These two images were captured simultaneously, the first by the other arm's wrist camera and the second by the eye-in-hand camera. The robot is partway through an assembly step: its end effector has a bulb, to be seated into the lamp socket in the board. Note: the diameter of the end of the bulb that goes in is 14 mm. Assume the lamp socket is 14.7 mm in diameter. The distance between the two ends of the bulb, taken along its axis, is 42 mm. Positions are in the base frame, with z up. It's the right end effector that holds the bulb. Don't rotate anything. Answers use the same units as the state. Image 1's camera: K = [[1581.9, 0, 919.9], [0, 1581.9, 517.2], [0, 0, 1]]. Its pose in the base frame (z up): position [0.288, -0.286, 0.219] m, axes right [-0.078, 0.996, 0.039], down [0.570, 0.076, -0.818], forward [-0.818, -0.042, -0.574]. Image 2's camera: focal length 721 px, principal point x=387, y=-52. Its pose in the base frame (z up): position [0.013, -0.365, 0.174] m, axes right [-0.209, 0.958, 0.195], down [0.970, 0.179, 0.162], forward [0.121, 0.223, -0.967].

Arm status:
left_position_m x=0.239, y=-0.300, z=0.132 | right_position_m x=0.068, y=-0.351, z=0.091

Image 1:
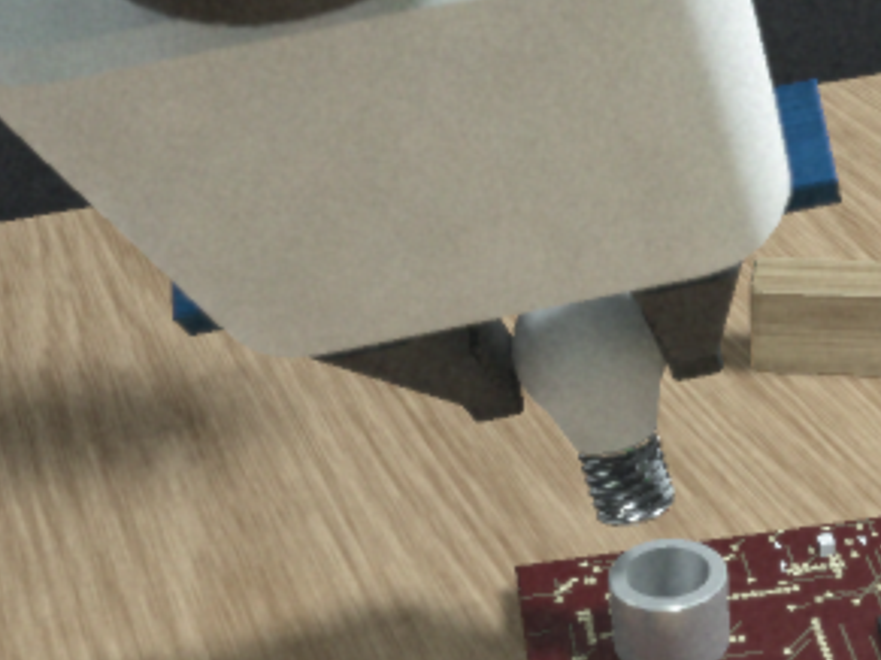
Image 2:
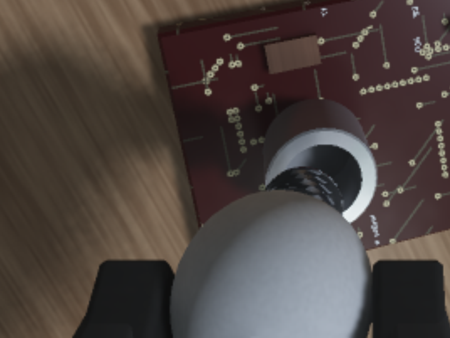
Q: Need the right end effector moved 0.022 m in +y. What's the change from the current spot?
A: x=0.000, y=0.022, z=0.000
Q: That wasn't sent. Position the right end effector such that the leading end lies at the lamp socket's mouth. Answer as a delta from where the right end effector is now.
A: x=0.001, y=0.005, z=-0.012
